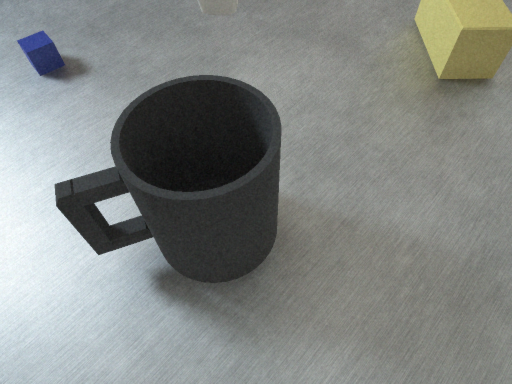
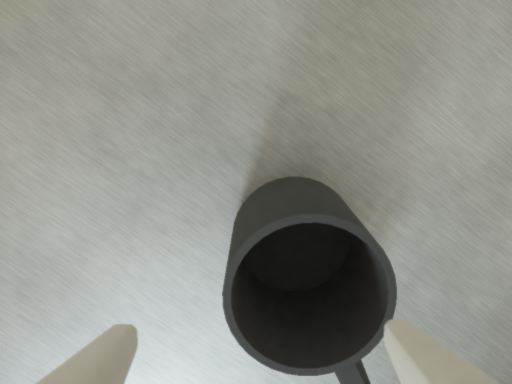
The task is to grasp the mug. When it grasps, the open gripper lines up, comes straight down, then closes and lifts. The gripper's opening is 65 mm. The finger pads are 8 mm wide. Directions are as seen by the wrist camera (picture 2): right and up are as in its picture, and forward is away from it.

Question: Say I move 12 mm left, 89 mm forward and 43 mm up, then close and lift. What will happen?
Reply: A finger hits the mug on the way in.

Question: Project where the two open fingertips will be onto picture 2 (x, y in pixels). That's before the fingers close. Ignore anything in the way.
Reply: (162, 180) and (303, 178)

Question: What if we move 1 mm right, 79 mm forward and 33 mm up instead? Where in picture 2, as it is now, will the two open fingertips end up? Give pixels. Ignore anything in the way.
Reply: (186, 204) and (335, 201)

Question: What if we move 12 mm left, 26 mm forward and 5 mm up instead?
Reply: (120, 294) and (323, 290)

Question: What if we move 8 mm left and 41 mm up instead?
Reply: (106, 182) and (352, 177)

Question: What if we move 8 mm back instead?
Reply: (129, 346) and (393, 342)
